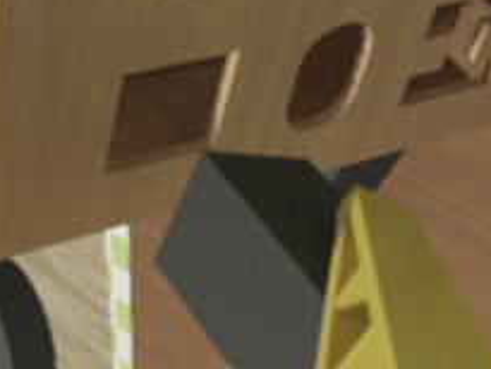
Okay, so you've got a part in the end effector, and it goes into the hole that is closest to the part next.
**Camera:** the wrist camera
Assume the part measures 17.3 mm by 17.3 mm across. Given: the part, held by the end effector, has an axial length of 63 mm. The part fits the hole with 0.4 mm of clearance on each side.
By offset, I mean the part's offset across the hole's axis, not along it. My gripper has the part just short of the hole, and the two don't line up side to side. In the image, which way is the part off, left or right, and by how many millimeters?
Left, 1.5 mm

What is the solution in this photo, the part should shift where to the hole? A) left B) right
B

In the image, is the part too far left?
Yes

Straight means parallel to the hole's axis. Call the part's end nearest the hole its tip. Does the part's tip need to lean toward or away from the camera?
It needs to lean toward the camera.

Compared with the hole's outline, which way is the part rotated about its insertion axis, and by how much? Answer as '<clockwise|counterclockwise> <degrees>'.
clockwise 15.8

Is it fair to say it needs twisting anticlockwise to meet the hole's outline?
Yes

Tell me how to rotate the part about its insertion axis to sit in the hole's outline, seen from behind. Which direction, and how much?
Counterclockwise, 15.8 degrees

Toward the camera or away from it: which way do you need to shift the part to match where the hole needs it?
Away
